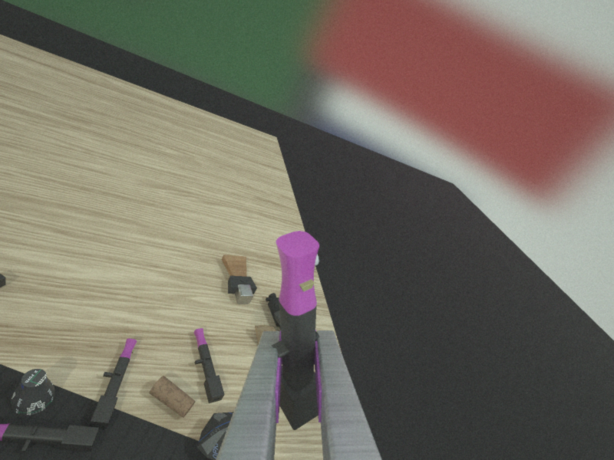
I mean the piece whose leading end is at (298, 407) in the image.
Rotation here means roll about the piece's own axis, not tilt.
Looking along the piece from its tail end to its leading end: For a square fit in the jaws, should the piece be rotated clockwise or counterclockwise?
clockwise
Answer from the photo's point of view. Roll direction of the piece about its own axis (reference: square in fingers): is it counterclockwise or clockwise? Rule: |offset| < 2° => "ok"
counterclockwise
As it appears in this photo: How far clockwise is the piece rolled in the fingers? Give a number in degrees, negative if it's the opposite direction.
-31
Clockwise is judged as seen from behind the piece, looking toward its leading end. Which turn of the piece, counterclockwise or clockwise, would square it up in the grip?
clockwise
